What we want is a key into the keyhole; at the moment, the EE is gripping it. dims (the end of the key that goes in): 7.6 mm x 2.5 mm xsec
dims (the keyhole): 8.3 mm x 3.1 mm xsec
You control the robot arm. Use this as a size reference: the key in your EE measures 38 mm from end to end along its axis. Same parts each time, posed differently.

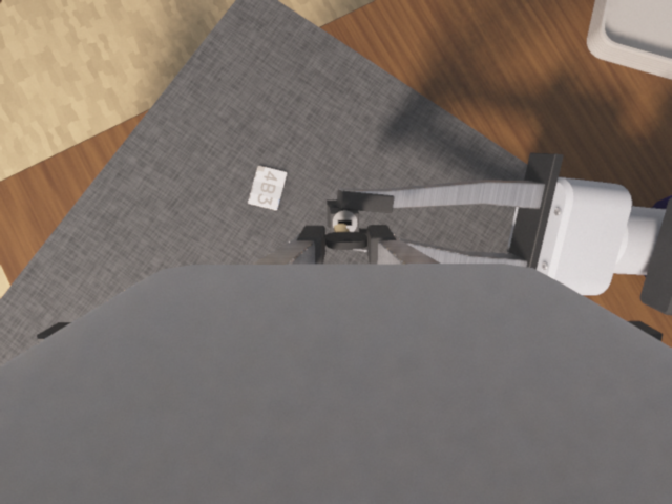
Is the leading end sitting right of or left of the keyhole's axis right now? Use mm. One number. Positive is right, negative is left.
-2.8

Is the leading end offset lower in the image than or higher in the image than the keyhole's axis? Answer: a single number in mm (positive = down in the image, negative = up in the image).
0.7

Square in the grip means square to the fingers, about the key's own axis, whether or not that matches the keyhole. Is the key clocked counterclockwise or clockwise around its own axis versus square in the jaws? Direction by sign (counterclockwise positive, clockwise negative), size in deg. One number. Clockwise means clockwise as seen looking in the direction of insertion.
0

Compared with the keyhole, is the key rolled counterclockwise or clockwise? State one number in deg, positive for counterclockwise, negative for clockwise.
0
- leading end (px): [340, 226]

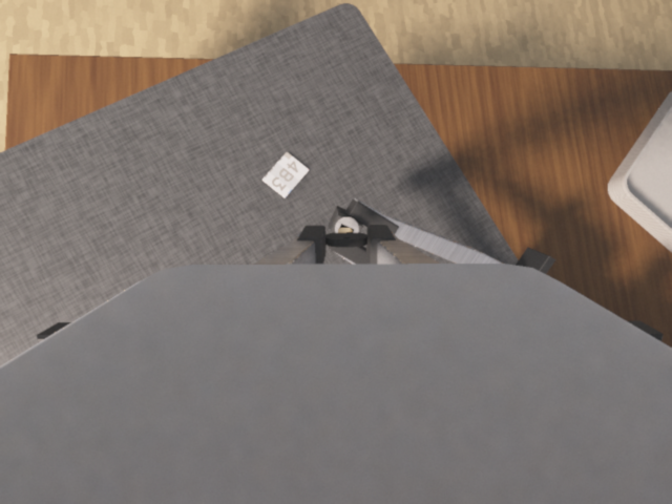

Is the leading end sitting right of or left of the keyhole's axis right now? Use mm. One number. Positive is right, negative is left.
-1.0

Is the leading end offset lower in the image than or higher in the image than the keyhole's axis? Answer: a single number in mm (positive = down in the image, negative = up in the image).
-1.3

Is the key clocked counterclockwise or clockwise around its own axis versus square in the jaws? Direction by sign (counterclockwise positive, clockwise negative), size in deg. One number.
0

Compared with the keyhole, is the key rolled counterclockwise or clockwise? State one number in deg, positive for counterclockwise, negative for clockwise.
25
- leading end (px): [345, 229]

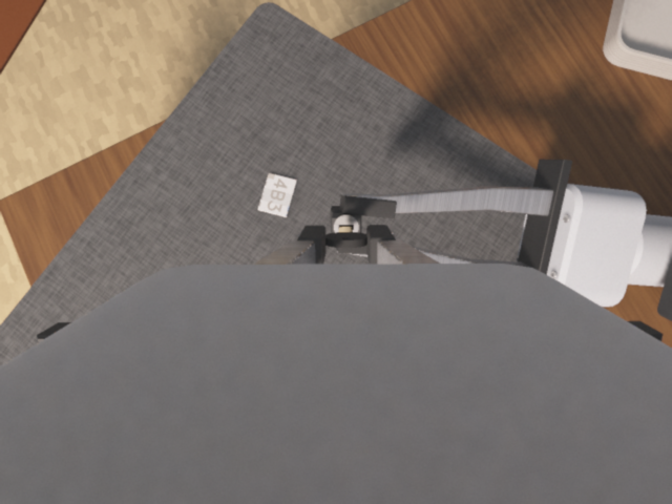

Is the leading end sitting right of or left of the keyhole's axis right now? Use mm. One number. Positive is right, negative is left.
0.0

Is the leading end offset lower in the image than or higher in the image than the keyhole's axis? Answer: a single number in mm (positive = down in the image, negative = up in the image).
0.0

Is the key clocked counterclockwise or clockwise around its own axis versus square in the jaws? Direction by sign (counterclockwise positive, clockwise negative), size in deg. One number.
0

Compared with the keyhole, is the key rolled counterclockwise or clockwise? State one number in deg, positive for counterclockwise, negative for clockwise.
0
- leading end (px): [346, 228]
